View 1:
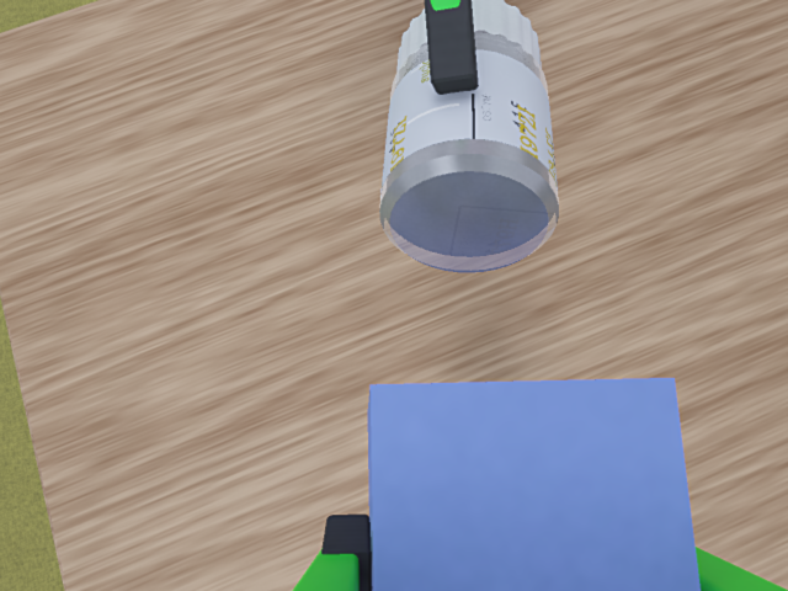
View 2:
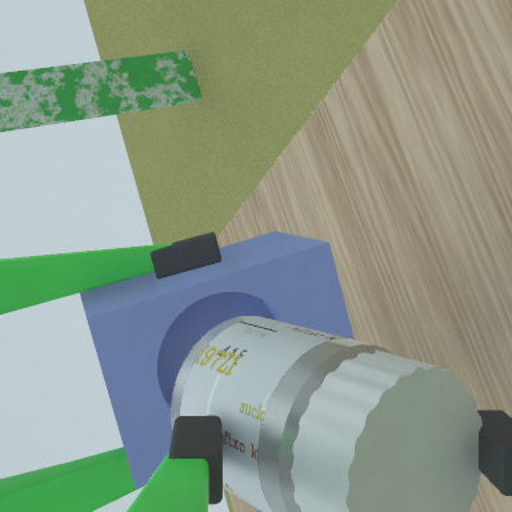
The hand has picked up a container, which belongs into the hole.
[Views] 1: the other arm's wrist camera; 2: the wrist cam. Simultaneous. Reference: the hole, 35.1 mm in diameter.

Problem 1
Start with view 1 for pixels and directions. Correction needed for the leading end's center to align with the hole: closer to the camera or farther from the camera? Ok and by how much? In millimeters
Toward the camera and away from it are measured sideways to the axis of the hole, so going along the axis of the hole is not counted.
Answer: 5.7 mm farther
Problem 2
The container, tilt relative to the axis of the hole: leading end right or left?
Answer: left
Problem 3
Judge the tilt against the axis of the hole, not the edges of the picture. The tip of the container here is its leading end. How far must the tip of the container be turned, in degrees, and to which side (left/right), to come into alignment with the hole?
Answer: 2 degrees, right
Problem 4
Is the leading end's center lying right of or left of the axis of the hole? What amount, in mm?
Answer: 1.5 mm left
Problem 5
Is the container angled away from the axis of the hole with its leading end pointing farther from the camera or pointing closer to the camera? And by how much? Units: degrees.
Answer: 21° closer
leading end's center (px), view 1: (468, 226)
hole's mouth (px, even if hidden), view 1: (486, 398)
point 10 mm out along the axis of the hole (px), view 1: (482, 343)
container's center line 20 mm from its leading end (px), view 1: (468, 149)
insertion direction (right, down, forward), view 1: [0.03, 0.97, -0.23]
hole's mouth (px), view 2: (228, 363)
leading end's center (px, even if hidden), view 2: (236, 395)
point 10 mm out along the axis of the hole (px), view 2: (238, 373)
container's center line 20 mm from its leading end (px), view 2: (299, 420)
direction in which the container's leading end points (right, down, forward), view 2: [-0.61, -0.01, 0.79]
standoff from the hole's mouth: 30.7 mm
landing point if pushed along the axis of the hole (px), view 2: (205, 360)
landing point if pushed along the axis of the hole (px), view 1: (477, 396)
